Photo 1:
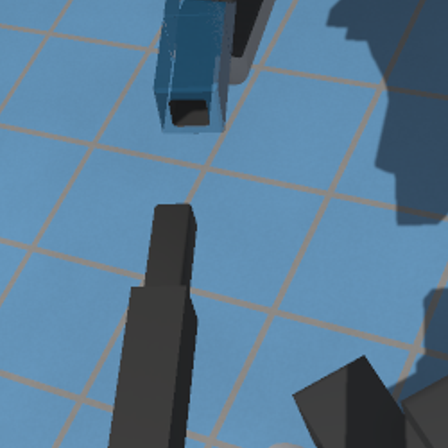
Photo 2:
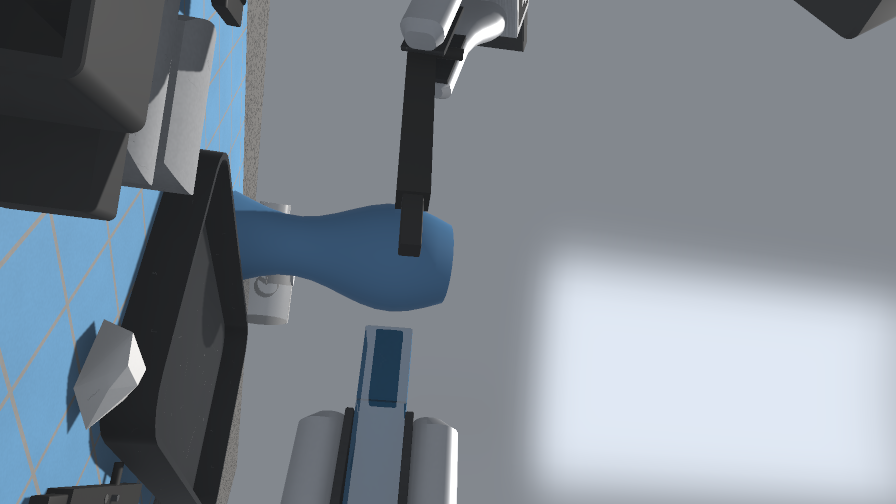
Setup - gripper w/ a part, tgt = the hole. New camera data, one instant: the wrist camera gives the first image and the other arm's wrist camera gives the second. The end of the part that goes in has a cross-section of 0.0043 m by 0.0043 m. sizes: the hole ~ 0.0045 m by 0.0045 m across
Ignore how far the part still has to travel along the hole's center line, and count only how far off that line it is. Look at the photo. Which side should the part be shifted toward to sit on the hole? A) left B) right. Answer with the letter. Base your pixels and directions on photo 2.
A
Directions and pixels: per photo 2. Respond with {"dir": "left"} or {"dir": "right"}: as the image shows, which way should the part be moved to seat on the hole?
{"dir": "left"}
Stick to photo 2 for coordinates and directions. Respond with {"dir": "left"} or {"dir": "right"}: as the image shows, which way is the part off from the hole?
{"dir": "right"}
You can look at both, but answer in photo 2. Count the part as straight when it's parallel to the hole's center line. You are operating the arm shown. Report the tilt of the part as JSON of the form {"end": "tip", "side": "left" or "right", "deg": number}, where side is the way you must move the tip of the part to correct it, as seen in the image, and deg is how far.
{"end": "tip", "side": "left", "deg": 2}
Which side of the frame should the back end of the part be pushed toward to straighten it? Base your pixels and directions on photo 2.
Right
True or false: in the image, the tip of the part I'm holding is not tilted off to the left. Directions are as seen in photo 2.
True
